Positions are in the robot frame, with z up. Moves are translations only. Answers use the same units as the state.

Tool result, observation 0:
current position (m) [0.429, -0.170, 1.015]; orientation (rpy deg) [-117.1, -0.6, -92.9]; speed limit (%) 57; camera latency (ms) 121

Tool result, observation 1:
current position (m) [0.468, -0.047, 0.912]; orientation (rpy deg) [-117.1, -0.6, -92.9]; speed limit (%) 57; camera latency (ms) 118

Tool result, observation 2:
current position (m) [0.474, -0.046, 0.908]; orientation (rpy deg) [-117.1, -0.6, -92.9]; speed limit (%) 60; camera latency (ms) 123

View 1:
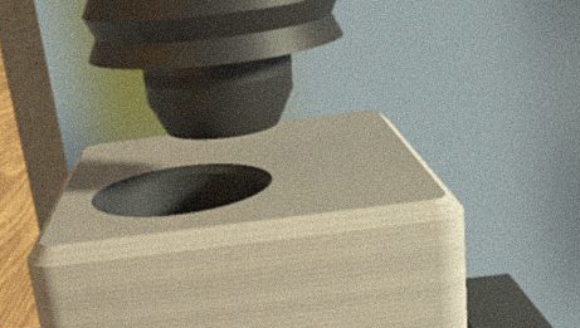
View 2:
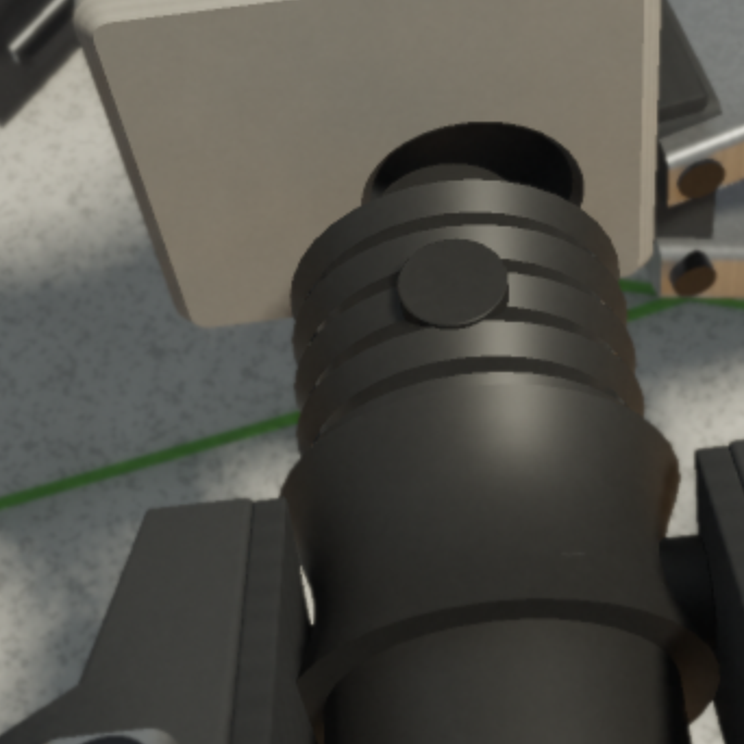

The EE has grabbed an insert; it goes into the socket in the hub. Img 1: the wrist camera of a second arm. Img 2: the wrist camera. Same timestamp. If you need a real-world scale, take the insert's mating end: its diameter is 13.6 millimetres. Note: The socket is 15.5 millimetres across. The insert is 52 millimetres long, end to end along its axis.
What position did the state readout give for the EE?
[0.474, -0.046, 0.908]
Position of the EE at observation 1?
[0.468, -0.047, 0.912]
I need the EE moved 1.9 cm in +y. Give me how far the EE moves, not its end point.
[0.000, 0.019, 0.000]
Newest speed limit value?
60%
